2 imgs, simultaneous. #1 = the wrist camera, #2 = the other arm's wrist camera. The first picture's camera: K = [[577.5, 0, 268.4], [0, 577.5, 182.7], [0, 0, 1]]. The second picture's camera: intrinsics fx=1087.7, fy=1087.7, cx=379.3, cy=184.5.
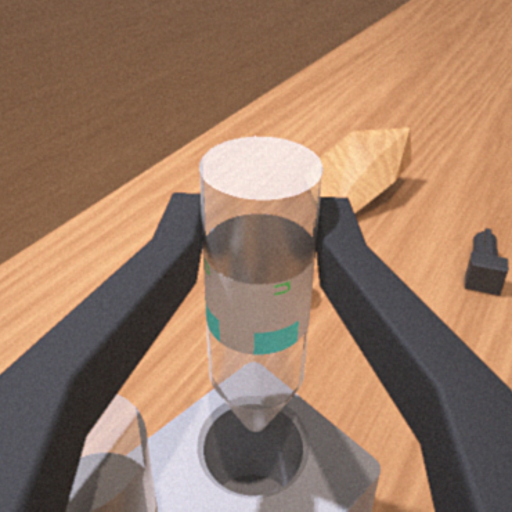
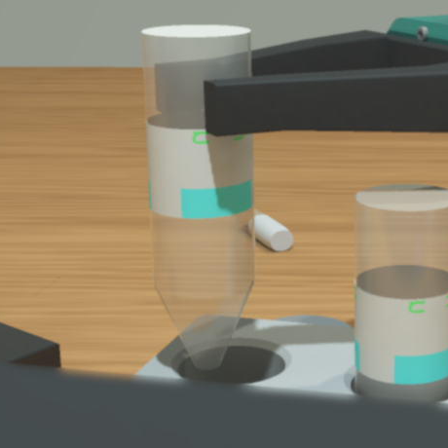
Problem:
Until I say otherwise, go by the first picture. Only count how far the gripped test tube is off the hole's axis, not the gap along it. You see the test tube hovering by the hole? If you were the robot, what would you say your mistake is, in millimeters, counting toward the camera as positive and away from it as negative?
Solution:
-7.3 mm
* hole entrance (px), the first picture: (253, 442)
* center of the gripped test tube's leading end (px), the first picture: (255, 421)
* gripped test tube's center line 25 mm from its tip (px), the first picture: (256, 368)
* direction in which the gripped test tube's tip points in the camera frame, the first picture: [-0.03, 0.84, 0.54]
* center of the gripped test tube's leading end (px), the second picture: (207, 364)
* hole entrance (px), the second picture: (231, 360)
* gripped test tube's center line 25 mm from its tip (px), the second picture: (204, 281)
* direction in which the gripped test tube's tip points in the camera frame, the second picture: [-0.01, 0.97, 0.25]
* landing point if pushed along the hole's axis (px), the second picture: (207, 365)
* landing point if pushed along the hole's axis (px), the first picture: (255, 422)
